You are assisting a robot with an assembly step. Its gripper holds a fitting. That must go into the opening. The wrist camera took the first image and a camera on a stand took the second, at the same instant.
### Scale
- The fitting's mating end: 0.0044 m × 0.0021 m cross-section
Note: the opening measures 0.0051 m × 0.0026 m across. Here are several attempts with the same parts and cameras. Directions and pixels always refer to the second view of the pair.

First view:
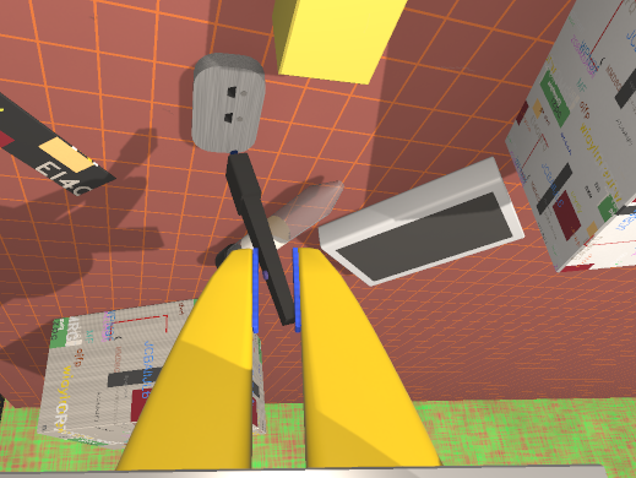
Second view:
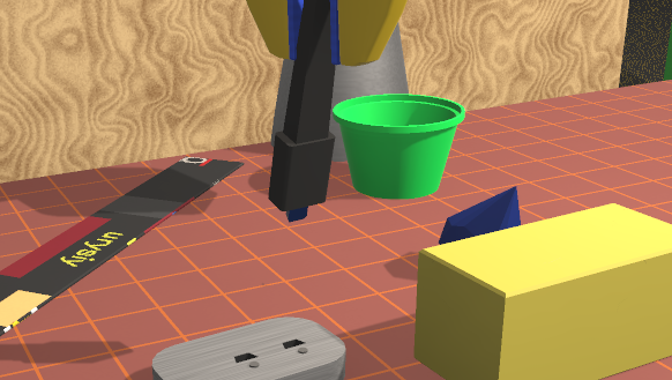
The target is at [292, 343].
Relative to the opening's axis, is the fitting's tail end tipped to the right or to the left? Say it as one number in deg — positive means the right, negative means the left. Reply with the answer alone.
7

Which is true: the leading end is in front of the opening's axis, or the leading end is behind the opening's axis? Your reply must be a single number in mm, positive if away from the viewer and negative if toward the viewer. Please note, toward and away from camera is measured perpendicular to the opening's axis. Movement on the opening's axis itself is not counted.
1.2

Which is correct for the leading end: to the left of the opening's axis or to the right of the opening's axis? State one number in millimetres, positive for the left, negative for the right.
-0.6

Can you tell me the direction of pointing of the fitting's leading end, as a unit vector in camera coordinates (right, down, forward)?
[-0.07, 0.81, 0.59]

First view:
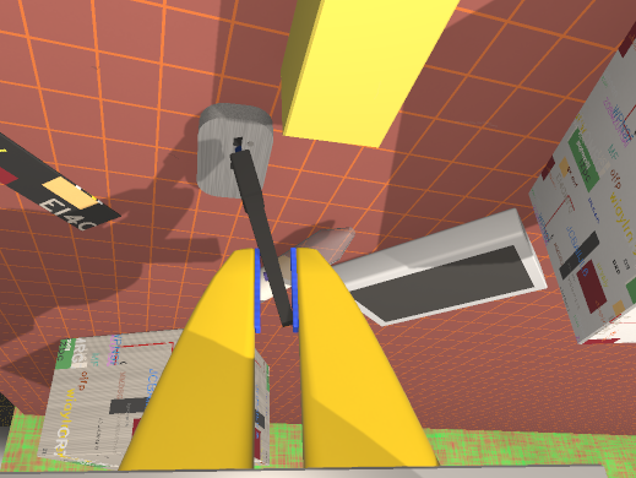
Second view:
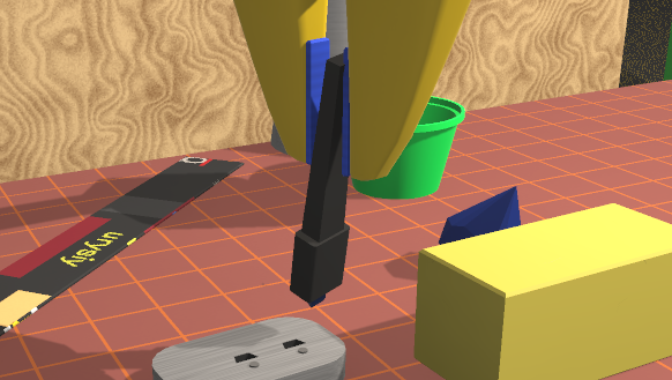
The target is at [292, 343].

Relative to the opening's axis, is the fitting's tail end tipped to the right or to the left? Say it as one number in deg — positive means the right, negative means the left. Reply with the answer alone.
5

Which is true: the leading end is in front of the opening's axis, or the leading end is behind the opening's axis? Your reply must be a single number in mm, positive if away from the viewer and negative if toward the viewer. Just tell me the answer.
3.1

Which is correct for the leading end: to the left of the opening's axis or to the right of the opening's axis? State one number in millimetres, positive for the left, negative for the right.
-4.6

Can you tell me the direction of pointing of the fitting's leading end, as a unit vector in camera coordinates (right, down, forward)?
[-0.03, 0.78, 0.63]

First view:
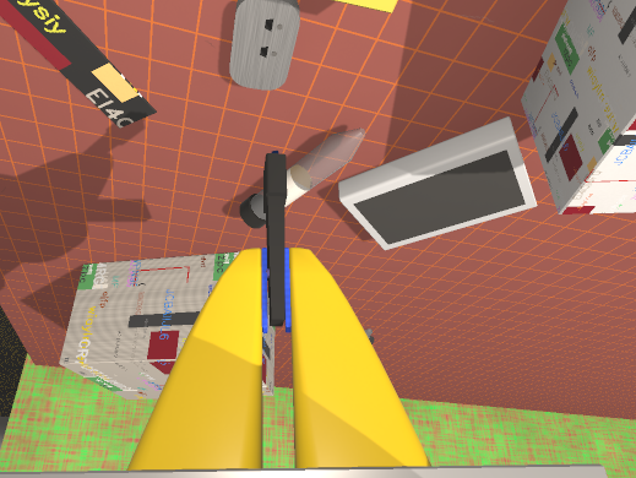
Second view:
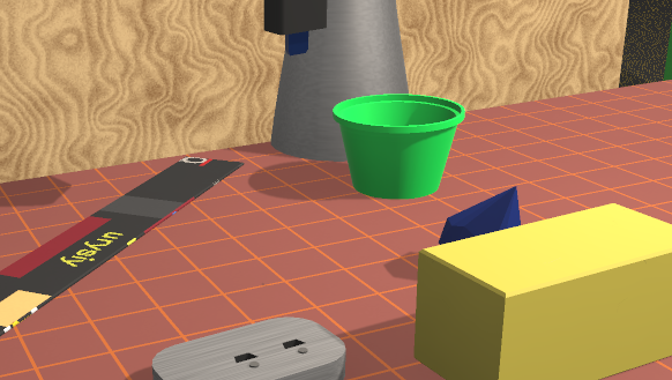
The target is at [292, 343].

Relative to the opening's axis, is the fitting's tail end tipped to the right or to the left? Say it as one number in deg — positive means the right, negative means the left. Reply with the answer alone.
1

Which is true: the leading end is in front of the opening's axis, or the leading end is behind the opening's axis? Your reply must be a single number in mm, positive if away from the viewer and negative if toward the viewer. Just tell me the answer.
-3.3

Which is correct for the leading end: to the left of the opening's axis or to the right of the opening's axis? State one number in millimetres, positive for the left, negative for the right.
-1.0

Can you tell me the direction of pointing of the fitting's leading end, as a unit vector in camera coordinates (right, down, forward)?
[0.03, 0.90, 0.43]

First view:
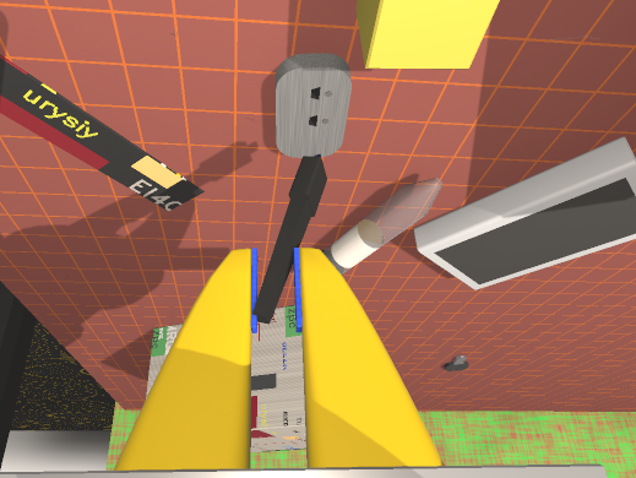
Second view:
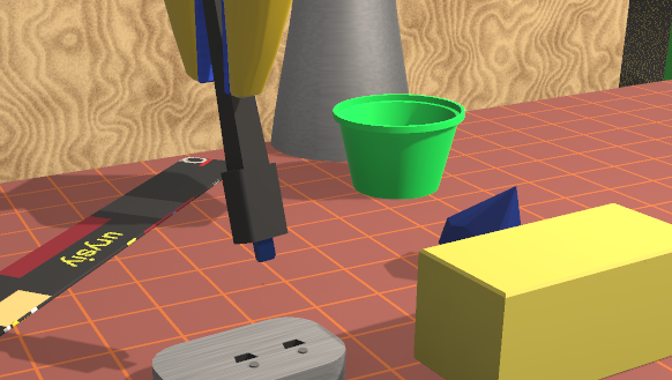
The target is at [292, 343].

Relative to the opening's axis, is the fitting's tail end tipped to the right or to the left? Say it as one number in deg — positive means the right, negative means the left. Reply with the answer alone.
-9

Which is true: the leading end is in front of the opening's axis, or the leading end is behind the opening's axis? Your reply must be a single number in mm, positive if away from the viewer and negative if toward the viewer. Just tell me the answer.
-3.6

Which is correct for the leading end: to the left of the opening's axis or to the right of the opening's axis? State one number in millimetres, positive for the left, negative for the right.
5.3

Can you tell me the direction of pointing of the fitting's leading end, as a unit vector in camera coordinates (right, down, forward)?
[0.18, 0.98, 0.12]

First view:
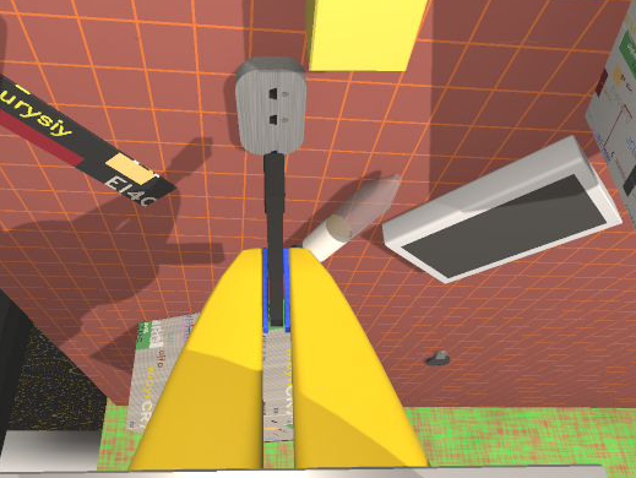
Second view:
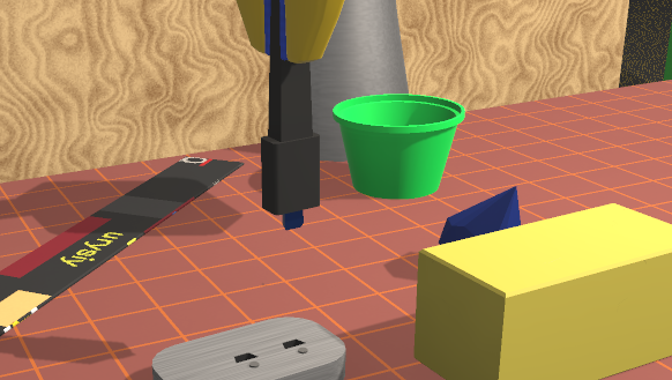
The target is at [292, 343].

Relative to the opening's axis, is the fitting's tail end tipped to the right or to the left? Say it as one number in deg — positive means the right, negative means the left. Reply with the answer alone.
0

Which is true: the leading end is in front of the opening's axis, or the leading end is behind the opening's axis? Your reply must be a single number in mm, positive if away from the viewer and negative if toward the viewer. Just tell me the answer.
0.0

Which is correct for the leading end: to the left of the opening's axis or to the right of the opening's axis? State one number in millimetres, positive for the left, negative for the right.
0.0

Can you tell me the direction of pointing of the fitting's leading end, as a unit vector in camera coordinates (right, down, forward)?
[0.04, 0.91, 0.40]

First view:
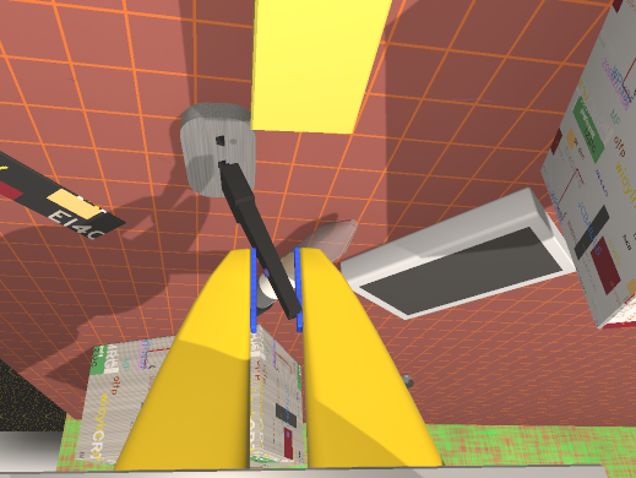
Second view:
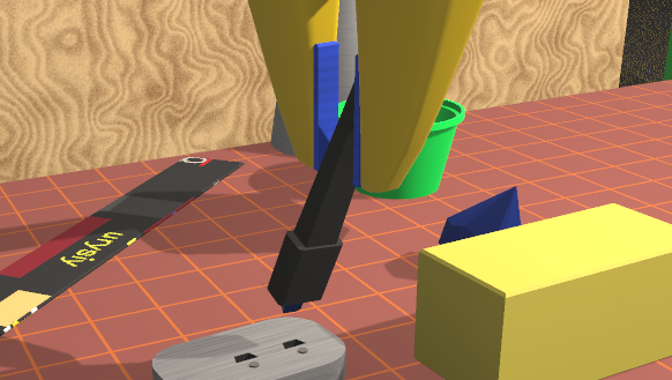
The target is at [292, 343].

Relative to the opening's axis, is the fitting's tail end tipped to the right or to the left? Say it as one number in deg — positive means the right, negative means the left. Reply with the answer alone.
16

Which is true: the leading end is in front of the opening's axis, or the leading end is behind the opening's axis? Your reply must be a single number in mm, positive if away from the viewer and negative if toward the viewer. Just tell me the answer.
-2.7

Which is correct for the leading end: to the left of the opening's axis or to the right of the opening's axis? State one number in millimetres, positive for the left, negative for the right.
0.8

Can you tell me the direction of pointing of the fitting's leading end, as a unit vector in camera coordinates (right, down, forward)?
[-0.23, 0.76, 0.61]
